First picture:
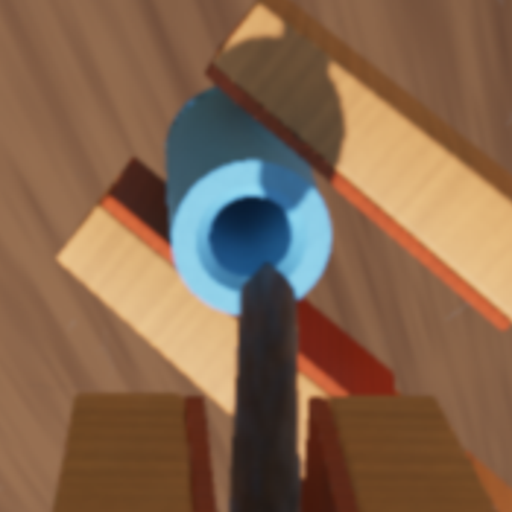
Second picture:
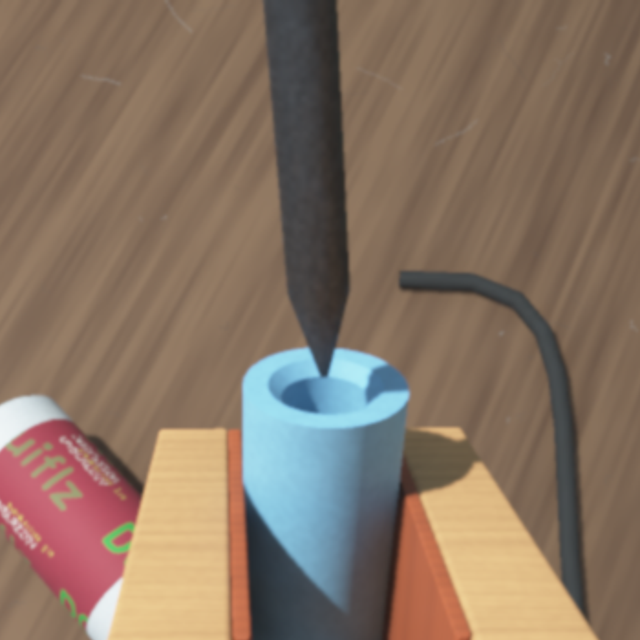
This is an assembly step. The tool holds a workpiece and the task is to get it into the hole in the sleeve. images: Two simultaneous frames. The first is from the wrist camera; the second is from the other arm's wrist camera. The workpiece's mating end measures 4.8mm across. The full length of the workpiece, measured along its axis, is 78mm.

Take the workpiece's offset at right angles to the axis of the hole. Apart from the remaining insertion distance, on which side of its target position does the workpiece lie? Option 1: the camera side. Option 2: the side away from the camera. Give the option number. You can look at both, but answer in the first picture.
2
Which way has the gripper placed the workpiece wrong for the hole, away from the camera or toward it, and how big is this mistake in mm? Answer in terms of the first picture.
Away from the camera, 2 mm.
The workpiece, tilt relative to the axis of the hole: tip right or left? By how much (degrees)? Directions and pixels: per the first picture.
Right, 5°
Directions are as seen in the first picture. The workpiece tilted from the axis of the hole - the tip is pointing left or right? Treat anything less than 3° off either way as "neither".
Right
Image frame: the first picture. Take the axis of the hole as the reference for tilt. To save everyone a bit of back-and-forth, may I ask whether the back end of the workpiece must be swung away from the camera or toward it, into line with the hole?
Toward
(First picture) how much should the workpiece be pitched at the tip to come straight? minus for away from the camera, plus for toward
-3°
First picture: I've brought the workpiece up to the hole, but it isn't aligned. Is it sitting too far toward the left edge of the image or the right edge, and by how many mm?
The right edge, 1 mm
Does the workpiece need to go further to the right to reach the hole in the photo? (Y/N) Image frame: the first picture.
N
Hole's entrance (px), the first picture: [251, 240]
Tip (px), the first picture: [268, 265]
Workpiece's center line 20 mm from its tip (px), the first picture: [266, 365]
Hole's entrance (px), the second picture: [325, 385]
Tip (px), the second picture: [324, 375]
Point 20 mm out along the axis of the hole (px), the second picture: [339, 137]
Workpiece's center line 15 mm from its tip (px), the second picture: [312, 189]
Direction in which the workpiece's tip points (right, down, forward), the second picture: [0.10, 0.80, 0.59]
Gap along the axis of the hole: 2 mm
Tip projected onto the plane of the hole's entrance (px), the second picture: [323, 397]
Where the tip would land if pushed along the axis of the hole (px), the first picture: [266, 258]
